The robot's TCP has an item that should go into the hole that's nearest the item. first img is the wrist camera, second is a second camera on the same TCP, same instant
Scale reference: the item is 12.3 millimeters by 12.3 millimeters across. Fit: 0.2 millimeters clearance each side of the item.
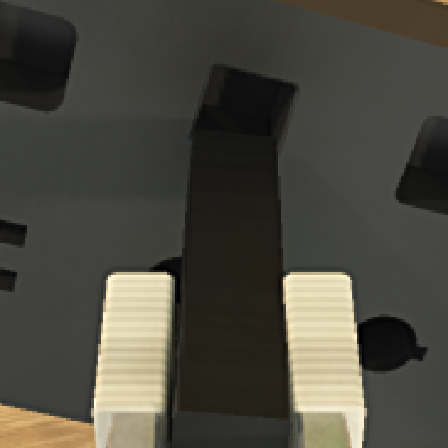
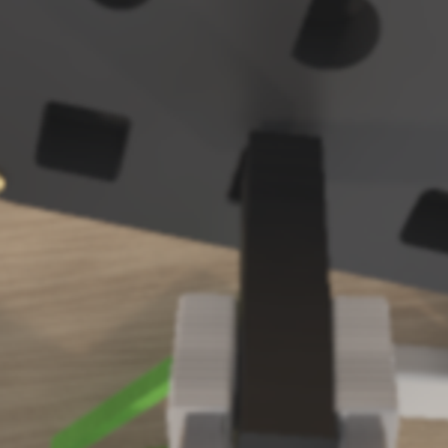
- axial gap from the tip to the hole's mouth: 3.1 mm
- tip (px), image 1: [230, 170]

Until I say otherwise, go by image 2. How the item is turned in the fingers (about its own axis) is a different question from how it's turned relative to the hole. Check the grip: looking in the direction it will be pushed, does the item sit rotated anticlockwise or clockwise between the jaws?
It sits rotated clockwise between the jaws.

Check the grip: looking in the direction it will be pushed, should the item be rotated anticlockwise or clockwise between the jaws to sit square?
It should be rotated anticlockwise between the jaws.
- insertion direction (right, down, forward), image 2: [0.00, -0.74, 0.67]
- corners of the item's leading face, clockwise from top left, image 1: [193, 129], [277, 137], [267, 209], [185, 202]
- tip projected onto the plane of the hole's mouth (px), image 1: [230, 160]
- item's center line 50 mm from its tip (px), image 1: [228, 390]
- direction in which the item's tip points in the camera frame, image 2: [-0.01, -0.72, 0.69]
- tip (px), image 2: [281, 162]

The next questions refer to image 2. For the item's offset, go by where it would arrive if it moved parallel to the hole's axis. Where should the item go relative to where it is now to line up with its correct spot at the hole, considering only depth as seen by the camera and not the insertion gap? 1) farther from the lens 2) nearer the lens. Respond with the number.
1

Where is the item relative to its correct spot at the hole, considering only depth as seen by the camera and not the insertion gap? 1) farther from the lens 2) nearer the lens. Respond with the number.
2
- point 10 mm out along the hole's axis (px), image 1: [244, 146]
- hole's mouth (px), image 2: [270, 183]
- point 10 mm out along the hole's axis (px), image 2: [269, 222]

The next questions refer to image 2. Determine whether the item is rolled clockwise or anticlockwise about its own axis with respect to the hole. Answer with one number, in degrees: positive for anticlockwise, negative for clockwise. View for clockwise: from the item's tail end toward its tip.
10
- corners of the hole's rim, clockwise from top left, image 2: [244, 148], [316, 164], [294, 216], [226, 201]

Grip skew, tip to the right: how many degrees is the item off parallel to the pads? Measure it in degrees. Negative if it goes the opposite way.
0
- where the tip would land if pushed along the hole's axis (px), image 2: [281, 150]
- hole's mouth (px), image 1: [243, 115]

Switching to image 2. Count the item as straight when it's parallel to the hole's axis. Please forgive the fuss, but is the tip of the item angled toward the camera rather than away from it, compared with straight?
No

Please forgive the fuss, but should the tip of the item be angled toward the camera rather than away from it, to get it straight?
Yes
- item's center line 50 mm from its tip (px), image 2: [283, 395]

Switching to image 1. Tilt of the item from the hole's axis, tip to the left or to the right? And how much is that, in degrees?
0°
